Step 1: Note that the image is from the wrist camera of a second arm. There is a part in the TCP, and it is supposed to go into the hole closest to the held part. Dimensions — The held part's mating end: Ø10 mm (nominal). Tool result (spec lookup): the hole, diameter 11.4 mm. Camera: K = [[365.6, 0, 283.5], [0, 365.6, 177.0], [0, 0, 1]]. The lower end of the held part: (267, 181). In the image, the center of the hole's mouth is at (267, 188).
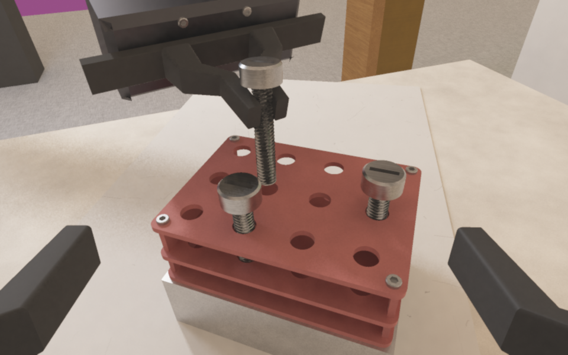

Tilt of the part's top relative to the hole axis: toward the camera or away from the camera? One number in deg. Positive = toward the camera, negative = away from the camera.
-5
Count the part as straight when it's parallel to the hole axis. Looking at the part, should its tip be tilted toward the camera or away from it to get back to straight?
away
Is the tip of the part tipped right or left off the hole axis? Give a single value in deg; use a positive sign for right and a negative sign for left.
-1
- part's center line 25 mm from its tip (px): (264, 137)
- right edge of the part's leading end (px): (276, 180)
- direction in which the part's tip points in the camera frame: [0.02, 0.84, 0.53]
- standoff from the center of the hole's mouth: 0.0046 m
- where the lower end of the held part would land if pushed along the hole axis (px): (267, 188)
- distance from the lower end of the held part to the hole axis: 0.0003 m
